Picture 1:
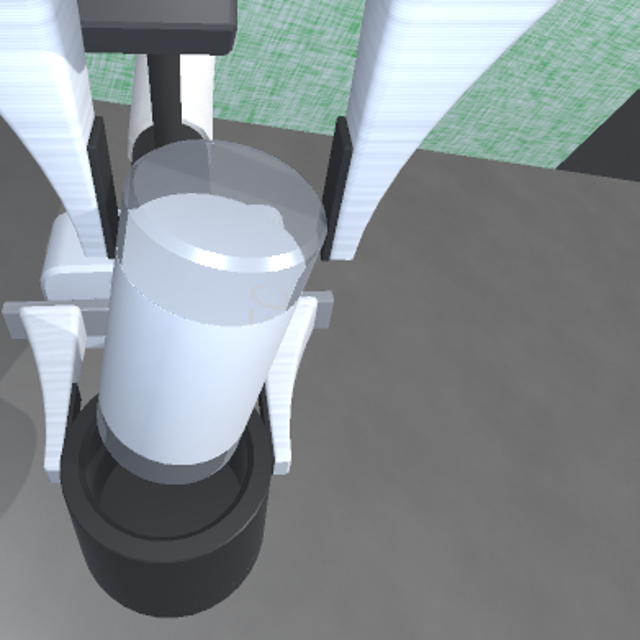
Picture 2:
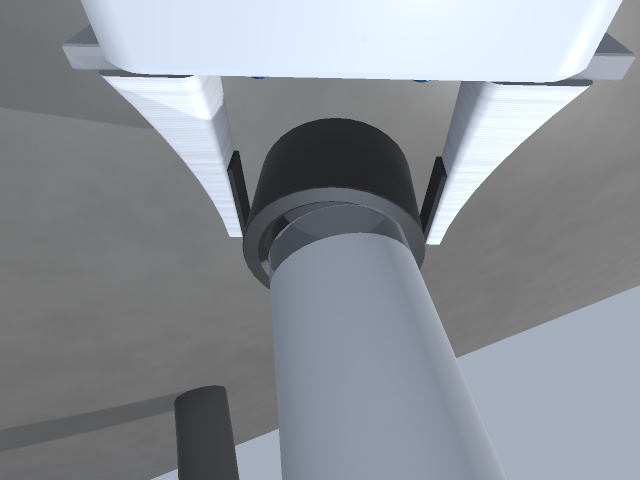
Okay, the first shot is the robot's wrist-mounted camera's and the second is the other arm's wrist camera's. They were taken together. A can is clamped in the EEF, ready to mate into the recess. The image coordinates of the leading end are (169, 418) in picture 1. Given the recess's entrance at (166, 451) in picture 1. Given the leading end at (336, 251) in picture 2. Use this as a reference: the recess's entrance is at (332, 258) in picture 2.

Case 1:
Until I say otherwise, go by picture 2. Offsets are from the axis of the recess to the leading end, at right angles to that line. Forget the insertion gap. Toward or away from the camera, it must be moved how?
Away from the camera
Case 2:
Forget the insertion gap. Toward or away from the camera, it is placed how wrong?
Too much toward the camera
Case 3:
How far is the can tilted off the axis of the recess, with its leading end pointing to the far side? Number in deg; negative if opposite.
-1
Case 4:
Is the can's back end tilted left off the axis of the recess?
No
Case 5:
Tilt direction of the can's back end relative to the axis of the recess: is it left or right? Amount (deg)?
Right, 11 degrees
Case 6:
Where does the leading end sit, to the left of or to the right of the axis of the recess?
Right
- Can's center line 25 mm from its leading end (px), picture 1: (181, 370)
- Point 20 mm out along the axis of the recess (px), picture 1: (162, 414)
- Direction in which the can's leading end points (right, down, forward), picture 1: [-0.17, 0.73, 0.66]
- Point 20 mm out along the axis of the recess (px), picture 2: (331, 305)
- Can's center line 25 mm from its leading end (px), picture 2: (351, 316)
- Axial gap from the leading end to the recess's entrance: 5 mm
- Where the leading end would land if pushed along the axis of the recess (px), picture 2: (336, 242)
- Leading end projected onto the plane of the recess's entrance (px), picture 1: (169, 426)
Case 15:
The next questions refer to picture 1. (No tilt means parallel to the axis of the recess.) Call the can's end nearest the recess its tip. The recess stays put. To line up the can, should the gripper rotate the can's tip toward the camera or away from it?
Rotate the tip 2° toward the camera.
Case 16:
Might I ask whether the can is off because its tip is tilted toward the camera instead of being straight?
No
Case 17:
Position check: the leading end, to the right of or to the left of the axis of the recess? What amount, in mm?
Right, 2 mm
